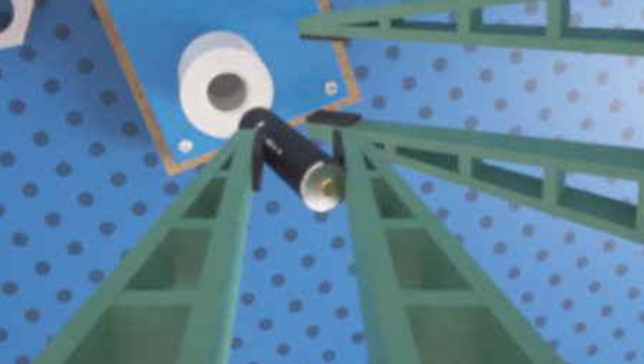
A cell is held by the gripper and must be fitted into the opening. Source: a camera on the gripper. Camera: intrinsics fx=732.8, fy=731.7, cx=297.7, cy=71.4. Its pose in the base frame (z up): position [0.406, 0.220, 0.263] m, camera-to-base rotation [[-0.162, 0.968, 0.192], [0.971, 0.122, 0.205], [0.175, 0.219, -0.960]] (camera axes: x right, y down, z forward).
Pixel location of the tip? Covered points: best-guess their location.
x=257, y=126
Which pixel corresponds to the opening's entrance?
x=227, y=93
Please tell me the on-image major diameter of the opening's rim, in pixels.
41
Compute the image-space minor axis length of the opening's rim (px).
39
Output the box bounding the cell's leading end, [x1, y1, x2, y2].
[238, 107, 276, 145]
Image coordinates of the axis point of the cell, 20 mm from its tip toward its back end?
x=284, y=150
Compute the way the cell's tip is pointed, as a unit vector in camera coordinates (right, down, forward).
[-0.36, -0.20, 0.91]
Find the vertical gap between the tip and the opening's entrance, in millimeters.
28.5
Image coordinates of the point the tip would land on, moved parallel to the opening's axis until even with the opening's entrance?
x=245, y=97
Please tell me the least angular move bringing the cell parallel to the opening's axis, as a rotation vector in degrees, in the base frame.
[11, 2, 0]
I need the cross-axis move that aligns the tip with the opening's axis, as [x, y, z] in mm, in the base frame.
[-0.7, -5.4, 0.0]
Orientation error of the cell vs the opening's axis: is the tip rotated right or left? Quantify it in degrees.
11 deg left
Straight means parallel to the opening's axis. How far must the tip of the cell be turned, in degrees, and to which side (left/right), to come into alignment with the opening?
11 degrees, right
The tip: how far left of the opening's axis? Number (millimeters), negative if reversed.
-4.4
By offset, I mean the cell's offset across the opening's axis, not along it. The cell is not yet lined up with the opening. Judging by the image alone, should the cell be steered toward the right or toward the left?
Toward the left
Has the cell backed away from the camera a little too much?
Yes
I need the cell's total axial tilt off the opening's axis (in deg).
11
